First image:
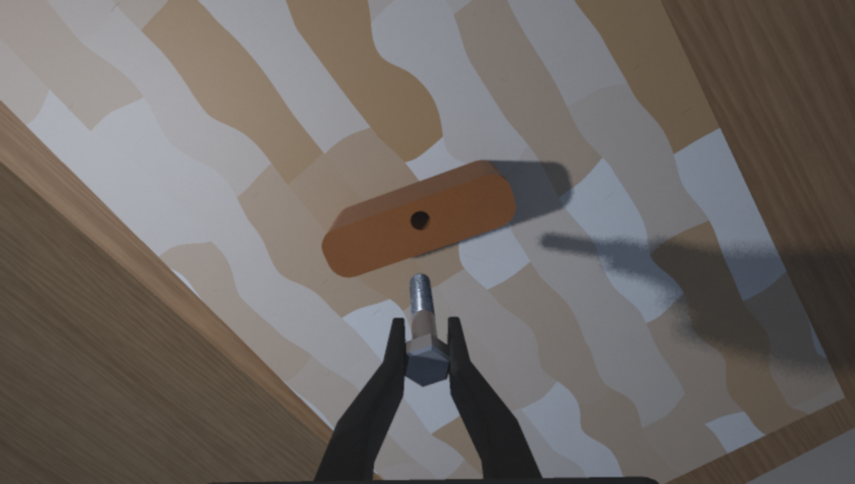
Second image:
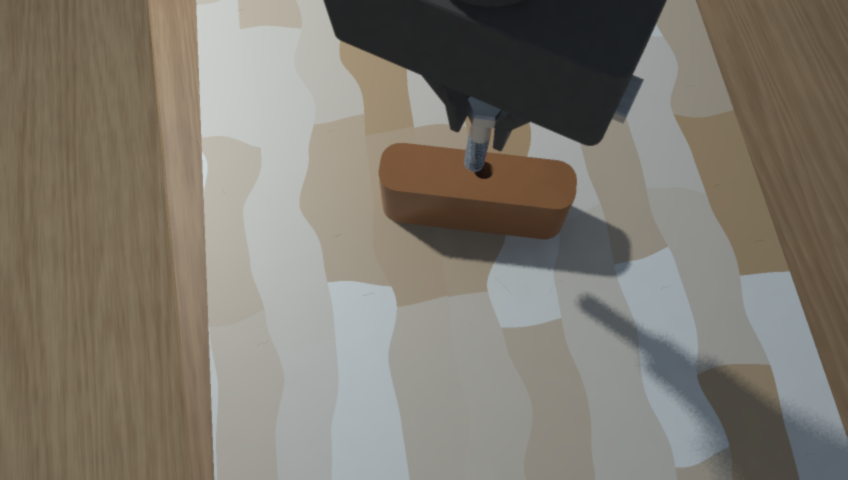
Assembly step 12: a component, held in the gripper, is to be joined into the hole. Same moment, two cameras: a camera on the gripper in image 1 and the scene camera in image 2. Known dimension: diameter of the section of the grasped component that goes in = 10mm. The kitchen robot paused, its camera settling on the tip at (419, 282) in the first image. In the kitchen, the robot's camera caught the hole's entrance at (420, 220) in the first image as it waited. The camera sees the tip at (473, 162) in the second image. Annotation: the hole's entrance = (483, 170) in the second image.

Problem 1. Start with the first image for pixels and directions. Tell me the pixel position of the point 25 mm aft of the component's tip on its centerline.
(422, 311)
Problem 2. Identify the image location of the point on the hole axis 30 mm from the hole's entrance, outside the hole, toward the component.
(420, 240)
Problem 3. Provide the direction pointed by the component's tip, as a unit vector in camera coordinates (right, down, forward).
[-0.06, -0.39, 0.92]
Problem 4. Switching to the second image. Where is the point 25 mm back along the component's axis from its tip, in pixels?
(478, 140)
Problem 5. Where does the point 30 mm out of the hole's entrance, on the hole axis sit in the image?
(488, 142)
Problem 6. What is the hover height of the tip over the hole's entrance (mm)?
38.5 mm
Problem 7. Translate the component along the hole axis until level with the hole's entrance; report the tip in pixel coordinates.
(469, 196)
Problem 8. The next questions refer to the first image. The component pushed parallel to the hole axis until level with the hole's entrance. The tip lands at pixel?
(420, 251)
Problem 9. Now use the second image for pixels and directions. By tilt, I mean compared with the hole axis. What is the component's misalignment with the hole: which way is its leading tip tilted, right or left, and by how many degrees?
Left, 1.7 degrees
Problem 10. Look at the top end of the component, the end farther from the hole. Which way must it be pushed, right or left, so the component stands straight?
Left
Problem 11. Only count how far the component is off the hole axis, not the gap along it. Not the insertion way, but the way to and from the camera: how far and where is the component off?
16.8 mm too close to the camera
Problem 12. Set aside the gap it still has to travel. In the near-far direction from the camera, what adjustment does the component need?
Move it farther from the camera.
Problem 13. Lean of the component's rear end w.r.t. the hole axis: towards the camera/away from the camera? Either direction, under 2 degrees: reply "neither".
Towards
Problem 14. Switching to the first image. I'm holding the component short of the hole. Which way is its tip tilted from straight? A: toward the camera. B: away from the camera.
A
